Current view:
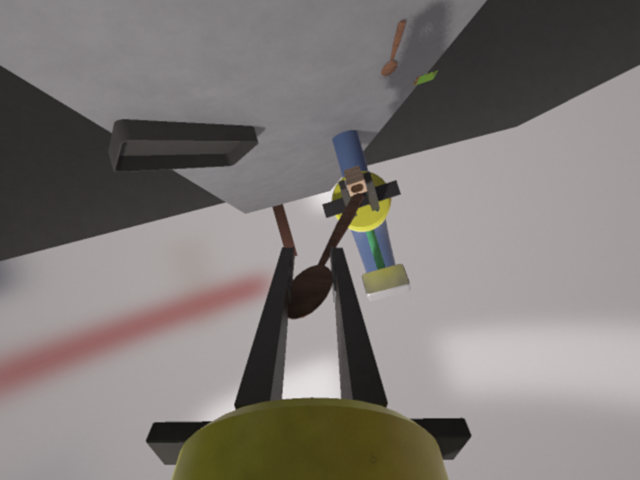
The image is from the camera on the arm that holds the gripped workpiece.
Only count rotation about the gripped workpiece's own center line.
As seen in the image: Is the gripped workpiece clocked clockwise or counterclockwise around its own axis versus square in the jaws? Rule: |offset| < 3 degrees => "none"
Counterclockwise
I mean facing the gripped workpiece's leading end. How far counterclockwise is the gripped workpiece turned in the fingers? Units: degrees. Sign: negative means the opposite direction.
-18
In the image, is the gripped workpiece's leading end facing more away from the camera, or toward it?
Away
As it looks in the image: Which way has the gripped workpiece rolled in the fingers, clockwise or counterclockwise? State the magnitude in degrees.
Counterclockwise, 18 degrees
